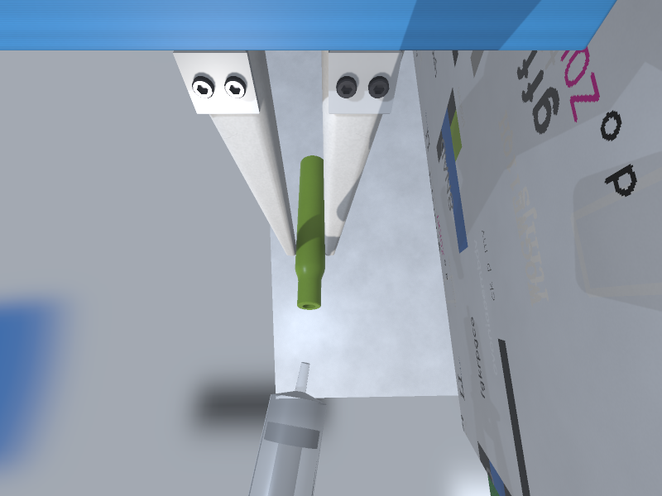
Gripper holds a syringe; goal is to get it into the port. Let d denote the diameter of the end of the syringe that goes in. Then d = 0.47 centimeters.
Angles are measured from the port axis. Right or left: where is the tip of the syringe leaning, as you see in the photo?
right

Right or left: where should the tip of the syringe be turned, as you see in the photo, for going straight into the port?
left

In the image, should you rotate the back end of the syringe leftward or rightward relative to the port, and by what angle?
Rightward, 9°

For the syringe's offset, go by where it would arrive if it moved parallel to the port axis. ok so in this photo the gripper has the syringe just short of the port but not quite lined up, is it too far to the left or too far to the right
too far to the left

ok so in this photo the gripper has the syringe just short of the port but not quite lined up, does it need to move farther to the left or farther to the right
farther to the right

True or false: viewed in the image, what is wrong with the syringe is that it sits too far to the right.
False
